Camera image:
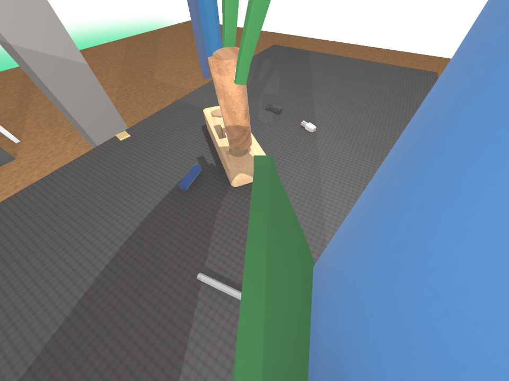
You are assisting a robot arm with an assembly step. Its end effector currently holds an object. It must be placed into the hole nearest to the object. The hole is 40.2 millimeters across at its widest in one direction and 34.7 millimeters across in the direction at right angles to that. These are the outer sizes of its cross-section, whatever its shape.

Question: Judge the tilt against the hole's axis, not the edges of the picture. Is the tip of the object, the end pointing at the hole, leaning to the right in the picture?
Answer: Yes

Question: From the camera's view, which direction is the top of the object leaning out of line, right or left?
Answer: Left

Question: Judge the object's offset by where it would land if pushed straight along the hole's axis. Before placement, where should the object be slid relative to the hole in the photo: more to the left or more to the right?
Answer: It should be slid more to the left.

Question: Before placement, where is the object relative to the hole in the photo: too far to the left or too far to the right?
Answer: It's too far to the right.

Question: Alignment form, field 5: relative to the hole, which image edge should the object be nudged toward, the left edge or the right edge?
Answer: Left edge

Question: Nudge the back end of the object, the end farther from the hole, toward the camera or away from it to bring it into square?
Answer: Away from it

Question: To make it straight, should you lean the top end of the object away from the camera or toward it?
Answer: away

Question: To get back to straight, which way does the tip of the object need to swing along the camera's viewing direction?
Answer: Toward the camera

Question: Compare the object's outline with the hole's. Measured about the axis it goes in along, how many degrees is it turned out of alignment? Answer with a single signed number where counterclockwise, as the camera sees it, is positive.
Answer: +6 degrees
